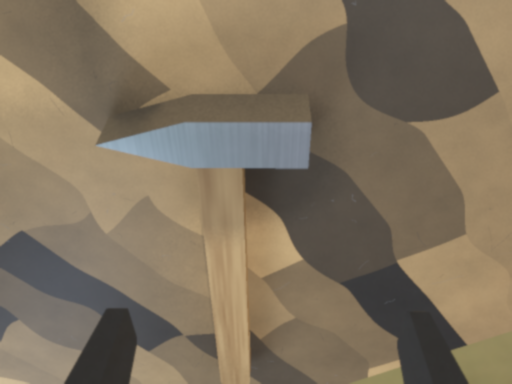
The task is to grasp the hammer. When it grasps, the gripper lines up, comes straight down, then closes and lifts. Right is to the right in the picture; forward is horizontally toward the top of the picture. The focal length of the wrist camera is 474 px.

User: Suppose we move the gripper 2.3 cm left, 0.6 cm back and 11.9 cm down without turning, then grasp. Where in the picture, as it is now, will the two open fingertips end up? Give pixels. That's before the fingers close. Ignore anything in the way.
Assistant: [142, 98] and [288, 98]

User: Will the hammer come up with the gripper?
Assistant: No.
